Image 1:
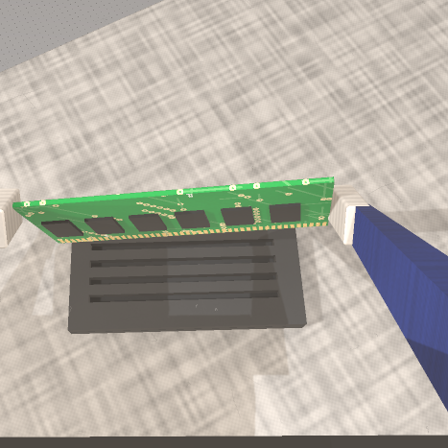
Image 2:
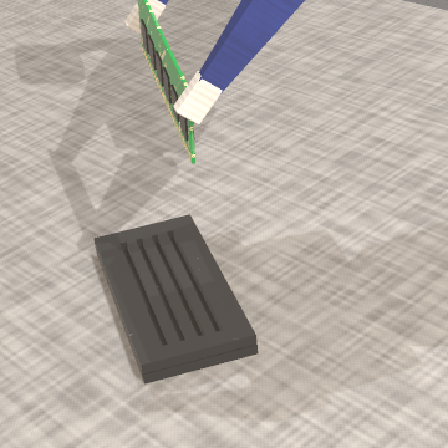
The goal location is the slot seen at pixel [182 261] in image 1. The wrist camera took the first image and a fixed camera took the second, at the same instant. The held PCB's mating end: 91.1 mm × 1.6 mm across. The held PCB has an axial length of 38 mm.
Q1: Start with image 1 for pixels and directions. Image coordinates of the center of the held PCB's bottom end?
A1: (187, 232)
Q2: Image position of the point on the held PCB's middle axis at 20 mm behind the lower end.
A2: (176, 213)
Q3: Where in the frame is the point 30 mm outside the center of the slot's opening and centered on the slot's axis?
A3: (183, 243)
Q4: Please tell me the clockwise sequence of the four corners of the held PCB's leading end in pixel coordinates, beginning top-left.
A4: (65, 238), (319, 221), (320, 226), (65, 243)
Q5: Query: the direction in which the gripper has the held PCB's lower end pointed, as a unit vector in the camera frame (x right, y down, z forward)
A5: [0.20, 0.39, 0.90]
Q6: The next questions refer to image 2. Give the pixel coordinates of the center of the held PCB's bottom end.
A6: (167, 103)
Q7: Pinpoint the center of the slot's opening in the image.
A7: (159, 285)
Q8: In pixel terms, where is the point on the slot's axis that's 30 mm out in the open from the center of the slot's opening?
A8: (151, 236)
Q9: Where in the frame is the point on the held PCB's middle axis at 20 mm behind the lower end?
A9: (164, 67)
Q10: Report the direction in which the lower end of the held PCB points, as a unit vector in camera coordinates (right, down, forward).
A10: [0.10, 0.74, 0.67]
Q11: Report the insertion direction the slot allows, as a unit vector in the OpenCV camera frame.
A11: [0.15, 0.84, 0.52]
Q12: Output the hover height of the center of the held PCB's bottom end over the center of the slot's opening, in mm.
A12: 98.1
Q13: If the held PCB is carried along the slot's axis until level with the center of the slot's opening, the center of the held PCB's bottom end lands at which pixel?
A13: (192, 277)
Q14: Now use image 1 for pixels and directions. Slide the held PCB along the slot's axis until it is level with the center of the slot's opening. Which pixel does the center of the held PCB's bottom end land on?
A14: (184, 295)
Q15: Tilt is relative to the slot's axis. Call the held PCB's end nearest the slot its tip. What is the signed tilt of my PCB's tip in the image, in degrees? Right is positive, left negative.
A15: 11°
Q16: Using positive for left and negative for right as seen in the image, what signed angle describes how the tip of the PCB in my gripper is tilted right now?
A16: -11°
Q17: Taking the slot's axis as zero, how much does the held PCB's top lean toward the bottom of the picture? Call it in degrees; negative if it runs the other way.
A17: 1
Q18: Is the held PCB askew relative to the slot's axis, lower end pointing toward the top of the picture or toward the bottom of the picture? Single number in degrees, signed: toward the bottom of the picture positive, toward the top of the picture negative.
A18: -1
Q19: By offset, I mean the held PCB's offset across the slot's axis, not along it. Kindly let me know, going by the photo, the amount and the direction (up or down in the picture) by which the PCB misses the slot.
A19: Down, 17.1 mm
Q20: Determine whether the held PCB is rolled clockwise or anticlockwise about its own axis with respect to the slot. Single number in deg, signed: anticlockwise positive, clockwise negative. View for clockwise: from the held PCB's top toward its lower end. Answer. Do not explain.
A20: -1
